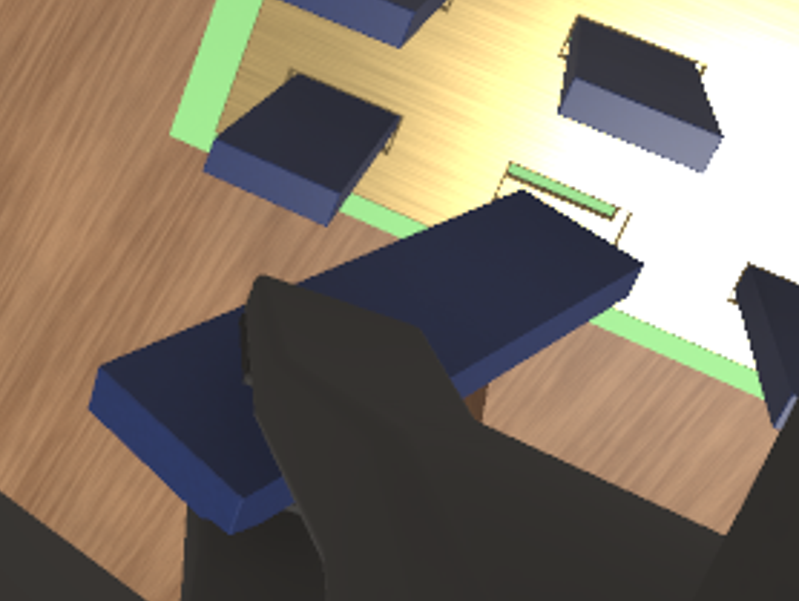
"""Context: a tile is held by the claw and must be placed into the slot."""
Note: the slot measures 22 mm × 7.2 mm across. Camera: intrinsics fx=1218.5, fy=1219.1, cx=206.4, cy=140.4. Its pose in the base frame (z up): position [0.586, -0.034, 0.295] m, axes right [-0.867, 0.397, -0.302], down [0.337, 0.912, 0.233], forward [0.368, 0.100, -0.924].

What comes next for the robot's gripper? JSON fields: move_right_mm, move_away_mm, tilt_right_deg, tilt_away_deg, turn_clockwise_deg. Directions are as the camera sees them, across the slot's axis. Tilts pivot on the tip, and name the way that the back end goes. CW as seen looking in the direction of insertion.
{"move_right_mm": -2.6, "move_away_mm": 8.1, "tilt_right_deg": 26, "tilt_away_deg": -1, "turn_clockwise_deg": 0}

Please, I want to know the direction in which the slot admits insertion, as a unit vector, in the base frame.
[0.00, 0.00, -1.00]

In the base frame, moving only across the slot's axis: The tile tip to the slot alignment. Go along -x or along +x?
+x

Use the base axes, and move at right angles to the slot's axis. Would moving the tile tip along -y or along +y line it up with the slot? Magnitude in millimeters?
+y, 6 mm

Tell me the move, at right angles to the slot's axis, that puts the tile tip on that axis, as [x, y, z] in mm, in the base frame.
[5.8, 6.1, 0.0]

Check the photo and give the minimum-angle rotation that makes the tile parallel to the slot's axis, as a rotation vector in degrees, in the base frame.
[-10, -24, 0]
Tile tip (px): (575, 240)
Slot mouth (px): (561, 206)
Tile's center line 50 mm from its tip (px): (367, 346)
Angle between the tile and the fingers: 44°
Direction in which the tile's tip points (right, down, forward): [0.69, -0.19, 0.70]
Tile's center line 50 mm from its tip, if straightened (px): (564, 387)
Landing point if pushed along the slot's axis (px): (580, 164)
